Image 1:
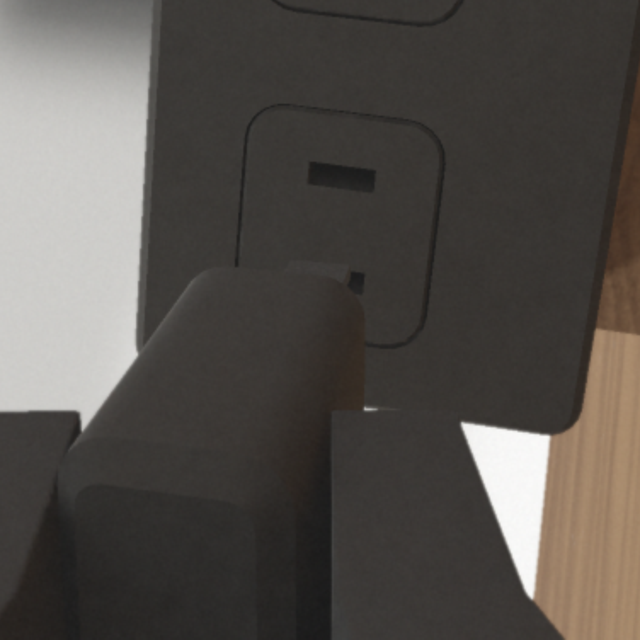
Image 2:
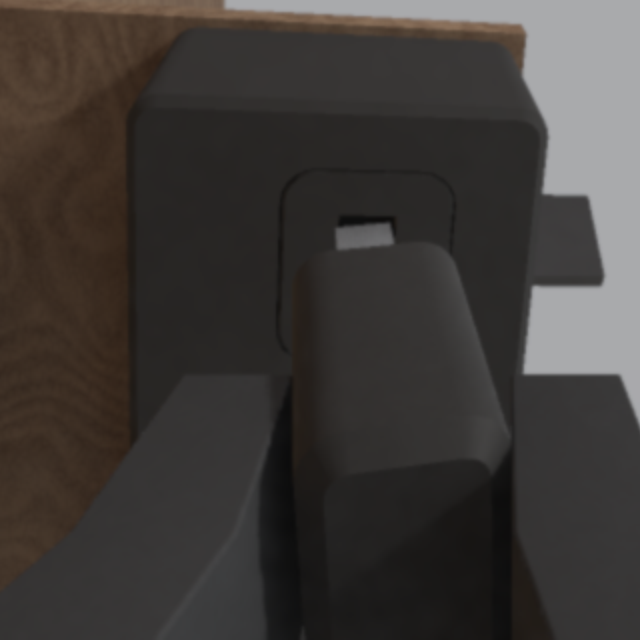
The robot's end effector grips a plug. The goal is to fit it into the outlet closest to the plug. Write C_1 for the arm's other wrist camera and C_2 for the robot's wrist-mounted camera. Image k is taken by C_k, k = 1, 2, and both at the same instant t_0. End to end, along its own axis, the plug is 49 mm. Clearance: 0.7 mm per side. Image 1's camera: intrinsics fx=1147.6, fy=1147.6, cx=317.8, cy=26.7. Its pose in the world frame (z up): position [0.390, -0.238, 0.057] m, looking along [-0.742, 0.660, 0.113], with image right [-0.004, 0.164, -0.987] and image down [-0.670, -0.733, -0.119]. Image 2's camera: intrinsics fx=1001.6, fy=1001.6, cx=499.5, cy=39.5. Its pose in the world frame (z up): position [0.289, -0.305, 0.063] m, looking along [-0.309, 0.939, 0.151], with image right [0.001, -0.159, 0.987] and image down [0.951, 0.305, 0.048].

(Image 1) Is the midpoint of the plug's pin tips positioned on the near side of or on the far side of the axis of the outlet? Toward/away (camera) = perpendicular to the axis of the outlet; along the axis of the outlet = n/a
far side

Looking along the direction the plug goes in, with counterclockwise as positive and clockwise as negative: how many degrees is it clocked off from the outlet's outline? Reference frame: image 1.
5.2°

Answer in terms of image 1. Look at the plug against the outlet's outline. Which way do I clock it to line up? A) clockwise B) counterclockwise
A

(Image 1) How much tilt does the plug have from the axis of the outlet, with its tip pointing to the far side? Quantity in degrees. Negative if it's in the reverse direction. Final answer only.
0.0

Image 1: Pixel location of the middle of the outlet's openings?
[336, 229]

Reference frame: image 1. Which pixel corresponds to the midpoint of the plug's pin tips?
[321, 323]

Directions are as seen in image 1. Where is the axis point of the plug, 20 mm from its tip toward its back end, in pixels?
[275, 428]

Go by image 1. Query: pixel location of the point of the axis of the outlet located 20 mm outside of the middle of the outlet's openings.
[310, 312]

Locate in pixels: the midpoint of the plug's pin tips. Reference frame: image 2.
[364, 277]

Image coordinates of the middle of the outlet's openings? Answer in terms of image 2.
[365, 268]

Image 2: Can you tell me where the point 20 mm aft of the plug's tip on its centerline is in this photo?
[379, 378]

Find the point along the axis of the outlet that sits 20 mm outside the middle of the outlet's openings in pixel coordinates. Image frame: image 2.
[365, 355]

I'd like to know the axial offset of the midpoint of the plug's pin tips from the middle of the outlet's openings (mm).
12.1

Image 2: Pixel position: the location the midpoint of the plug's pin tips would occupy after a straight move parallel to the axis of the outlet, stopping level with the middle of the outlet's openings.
[364, 231]

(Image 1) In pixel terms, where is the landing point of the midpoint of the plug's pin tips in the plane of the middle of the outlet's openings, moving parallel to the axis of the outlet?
[335, 272]

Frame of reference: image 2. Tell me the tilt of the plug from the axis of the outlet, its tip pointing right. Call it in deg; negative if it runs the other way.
-4.0
